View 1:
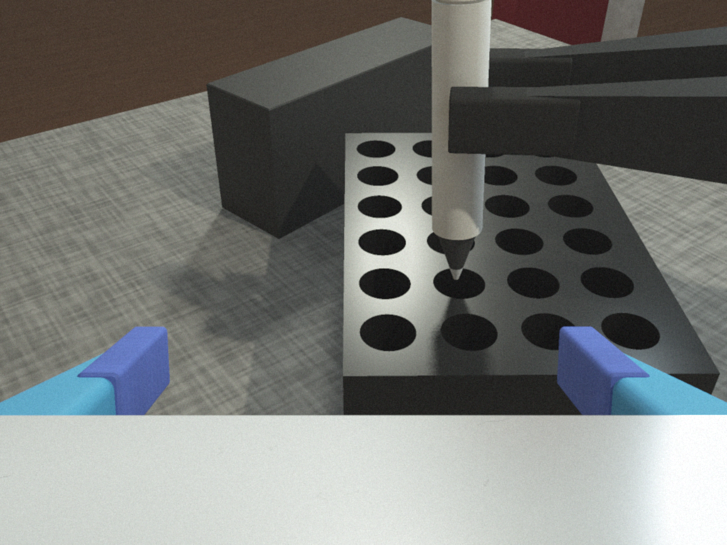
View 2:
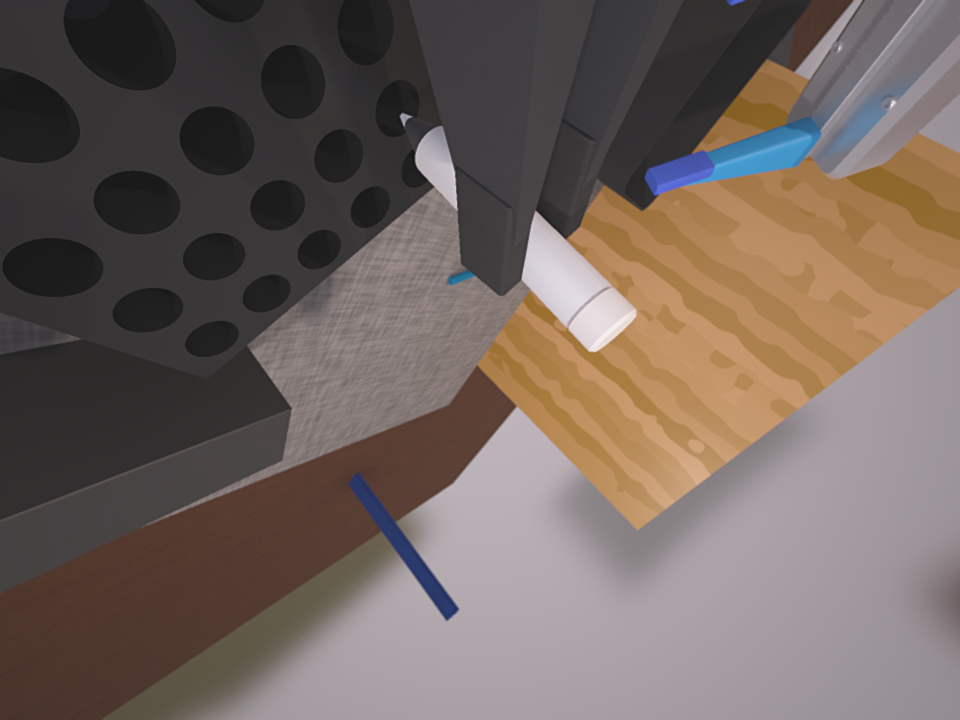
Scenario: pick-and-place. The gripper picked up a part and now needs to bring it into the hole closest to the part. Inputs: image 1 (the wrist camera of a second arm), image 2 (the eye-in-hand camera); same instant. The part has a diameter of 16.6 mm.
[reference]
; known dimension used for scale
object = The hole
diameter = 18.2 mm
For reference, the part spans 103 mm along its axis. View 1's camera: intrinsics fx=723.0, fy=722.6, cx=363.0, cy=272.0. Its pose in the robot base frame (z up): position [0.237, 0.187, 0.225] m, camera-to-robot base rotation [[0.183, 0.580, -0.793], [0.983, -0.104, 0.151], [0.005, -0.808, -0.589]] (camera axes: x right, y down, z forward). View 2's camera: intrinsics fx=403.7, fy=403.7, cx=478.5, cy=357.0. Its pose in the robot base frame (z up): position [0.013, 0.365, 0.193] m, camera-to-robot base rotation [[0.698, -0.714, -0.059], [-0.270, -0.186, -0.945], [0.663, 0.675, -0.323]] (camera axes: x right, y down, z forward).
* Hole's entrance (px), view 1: [459, 282]
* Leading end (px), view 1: [456, 278]
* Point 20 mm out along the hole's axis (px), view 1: [464, 234]
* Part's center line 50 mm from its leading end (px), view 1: [458, 142]
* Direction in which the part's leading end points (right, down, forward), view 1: [0.05, 0.85, 0.53]
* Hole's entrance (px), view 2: [398, 109]
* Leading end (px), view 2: [402, 115]
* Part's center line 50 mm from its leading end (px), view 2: [493, 209]
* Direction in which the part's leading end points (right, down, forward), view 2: [-0.61, -0.74, 0.28]
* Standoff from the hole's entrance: 2 mm
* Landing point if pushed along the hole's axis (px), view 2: [399, 113]
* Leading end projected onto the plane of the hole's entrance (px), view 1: [455, 282]
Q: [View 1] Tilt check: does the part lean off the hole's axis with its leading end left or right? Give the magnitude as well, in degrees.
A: Right, 4°
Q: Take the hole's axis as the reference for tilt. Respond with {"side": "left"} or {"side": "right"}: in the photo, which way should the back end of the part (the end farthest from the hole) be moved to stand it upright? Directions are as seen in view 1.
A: {"side": "right"}
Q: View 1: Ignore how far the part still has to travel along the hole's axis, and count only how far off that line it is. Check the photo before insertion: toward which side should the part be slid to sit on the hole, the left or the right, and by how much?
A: The right, 1 mm
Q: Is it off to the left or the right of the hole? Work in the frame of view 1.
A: left
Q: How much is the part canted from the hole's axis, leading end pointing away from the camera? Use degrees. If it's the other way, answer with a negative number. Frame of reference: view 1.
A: -4
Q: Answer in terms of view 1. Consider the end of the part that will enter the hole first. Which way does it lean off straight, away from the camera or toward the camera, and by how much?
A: Toward the camera, 4°
